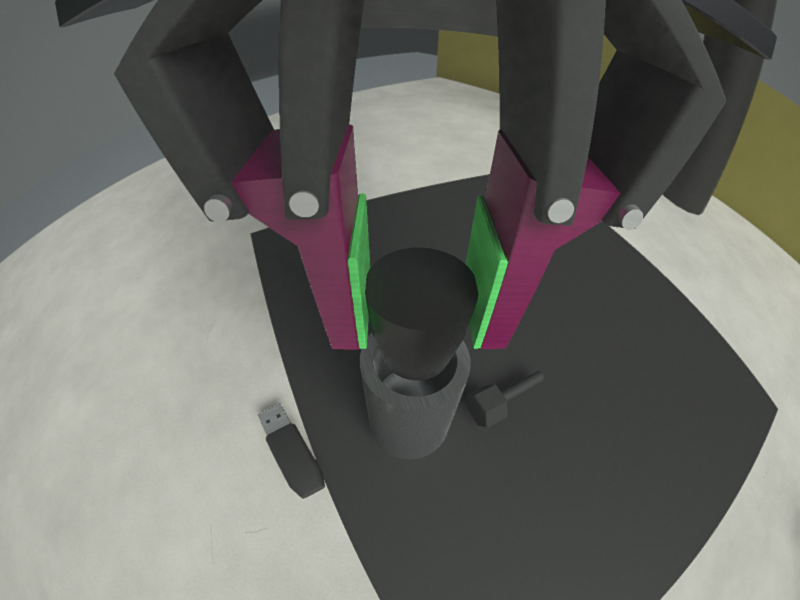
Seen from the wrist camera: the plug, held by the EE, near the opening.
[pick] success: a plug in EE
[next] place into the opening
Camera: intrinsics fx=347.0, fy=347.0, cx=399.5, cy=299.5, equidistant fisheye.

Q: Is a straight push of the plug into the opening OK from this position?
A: Yes. It's lined up and straight, so slide it straight in.
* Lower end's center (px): [416, 350]
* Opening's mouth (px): [415, 358]
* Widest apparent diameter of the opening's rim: 84 px
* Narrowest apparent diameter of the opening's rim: 71 px
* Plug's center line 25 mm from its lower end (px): [421, 293]
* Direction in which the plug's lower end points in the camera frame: [-0.01, 0.67, 0.75]
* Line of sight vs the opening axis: 32.3°
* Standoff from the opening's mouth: 5 mm
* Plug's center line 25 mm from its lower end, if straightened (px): [421, 293]
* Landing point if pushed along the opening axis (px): [415, 358]
